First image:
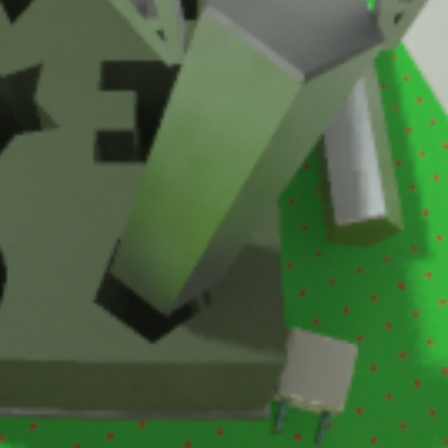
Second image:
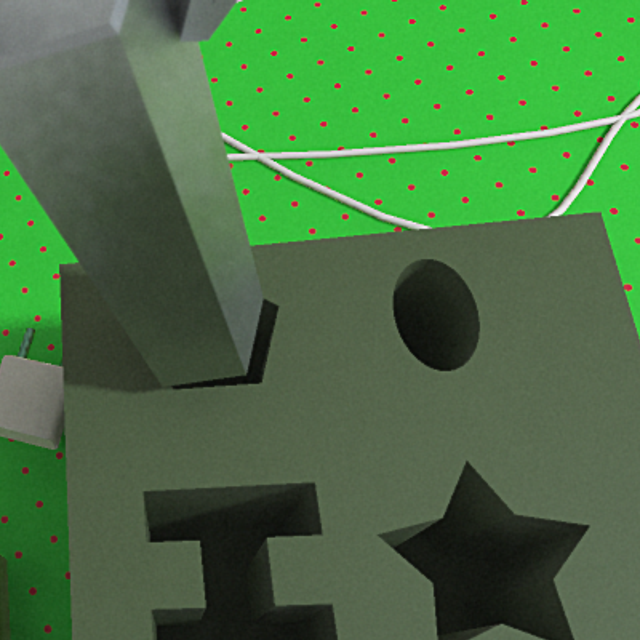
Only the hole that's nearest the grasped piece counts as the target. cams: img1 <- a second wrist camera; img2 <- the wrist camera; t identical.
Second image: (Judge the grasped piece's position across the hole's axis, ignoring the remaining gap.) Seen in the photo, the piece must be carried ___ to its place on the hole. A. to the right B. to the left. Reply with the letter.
A
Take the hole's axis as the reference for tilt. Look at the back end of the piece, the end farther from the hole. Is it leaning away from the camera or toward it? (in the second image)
Toward it
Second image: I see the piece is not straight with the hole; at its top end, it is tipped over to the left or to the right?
It is tipped to the left.
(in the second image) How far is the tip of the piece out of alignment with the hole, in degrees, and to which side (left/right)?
11 degrees, right
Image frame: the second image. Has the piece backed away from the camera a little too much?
No
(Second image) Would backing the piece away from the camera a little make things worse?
No
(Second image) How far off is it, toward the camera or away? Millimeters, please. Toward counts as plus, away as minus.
+4.8 mm
